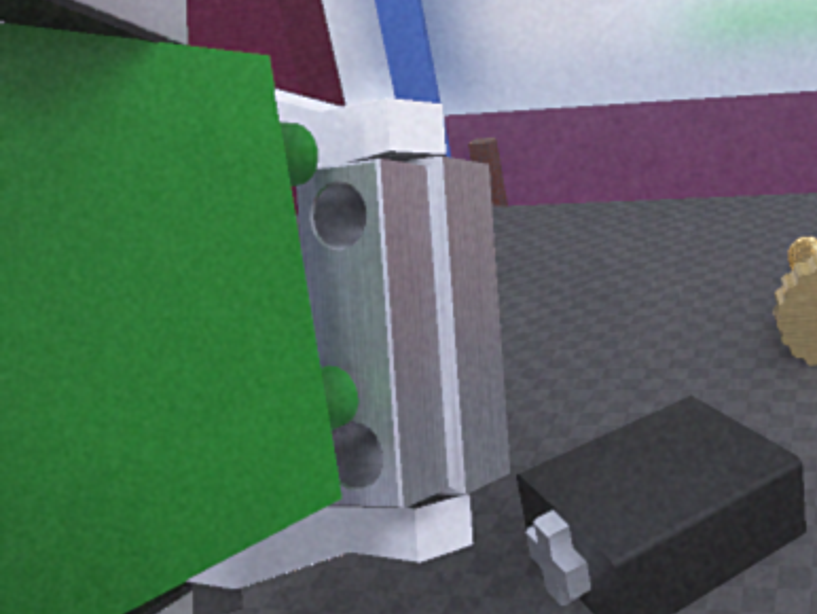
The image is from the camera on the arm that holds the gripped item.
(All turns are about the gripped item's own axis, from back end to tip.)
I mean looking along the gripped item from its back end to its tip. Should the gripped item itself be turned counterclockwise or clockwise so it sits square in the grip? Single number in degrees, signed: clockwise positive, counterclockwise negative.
+5.1
